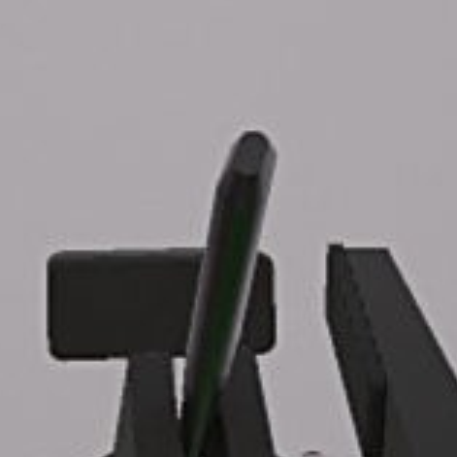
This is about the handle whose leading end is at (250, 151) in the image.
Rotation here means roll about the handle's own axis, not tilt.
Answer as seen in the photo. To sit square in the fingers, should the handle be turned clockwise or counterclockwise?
counterclockwise
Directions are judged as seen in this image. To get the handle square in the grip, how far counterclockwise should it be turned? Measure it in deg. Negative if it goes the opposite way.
23
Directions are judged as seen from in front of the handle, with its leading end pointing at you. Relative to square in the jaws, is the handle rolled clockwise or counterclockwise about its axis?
clockwise
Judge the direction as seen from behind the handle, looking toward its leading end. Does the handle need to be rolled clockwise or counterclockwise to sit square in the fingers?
clockwise
